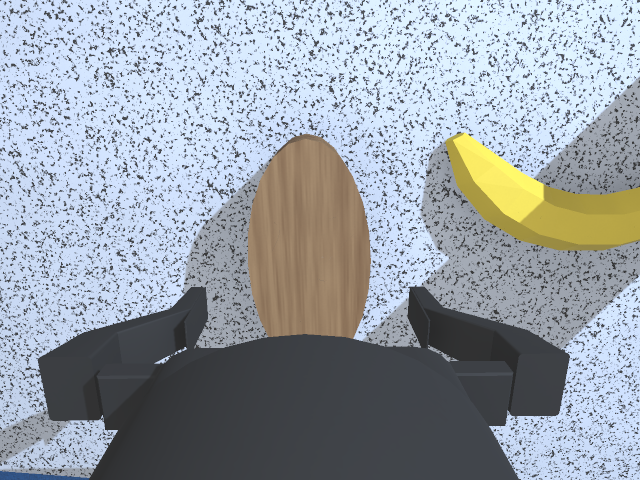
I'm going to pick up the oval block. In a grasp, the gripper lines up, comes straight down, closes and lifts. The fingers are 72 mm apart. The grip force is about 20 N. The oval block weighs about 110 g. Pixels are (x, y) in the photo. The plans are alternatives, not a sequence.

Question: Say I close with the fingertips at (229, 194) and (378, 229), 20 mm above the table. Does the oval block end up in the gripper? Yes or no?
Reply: Yes

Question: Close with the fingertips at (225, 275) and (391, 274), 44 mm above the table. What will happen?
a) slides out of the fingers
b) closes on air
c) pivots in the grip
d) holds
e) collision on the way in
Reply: b

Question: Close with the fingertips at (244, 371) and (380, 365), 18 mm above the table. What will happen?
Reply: The fingers miss it, and close on air.

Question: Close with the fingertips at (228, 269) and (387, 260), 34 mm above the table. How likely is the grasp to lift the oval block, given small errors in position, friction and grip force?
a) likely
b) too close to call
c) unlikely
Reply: a

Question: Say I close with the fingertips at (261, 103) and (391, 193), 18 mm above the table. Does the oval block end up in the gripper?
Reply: No.

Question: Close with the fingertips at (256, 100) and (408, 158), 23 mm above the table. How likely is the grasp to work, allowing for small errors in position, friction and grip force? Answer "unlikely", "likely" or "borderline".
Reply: unlikely
